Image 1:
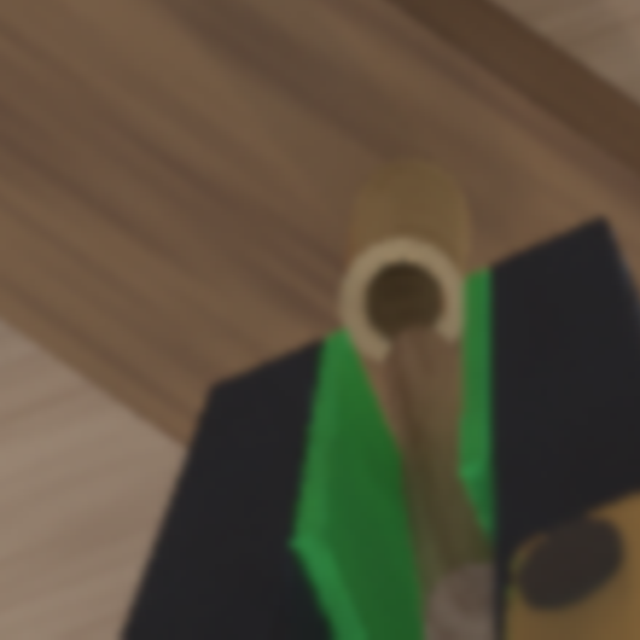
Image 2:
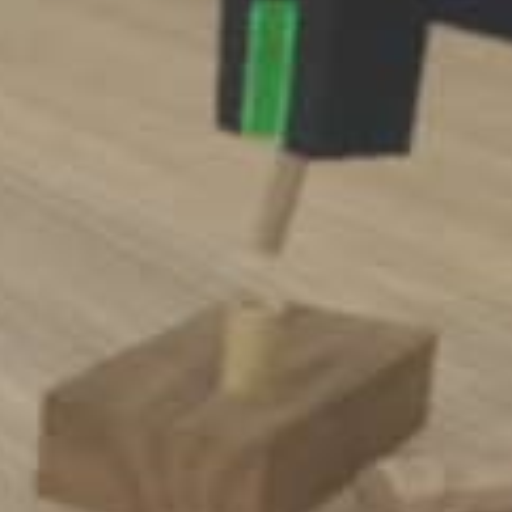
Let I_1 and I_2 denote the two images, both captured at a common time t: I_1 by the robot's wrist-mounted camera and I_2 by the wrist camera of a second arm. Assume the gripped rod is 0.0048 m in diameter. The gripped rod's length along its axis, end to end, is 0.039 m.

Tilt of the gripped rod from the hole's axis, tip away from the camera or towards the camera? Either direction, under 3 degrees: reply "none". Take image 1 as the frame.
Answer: Away

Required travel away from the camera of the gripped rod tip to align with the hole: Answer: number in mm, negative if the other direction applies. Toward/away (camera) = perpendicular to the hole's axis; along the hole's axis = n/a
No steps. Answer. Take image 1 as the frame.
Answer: 0.2

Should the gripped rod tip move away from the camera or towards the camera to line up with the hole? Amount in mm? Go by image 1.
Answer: Away, 0.2 mm

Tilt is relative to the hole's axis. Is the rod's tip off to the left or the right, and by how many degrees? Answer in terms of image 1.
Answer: The left, 5°

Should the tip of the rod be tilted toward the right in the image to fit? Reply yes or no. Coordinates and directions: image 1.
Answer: yes
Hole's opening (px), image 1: (402, 303)
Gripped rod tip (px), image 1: (420, 368)
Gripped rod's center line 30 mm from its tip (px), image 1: (461, 550)
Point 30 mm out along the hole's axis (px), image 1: (381, 567)
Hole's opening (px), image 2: (256, 304)
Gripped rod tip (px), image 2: (265, 248)
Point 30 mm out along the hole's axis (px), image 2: (274, 108)
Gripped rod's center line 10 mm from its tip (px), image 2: (285, 186)
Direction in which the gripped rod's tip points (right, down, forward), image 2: [-0.22, 0.92, 0.33]
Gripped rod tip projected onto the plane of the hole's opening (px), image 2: (259, 307)
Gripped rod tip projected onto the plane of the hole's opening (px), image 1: (424, 300)
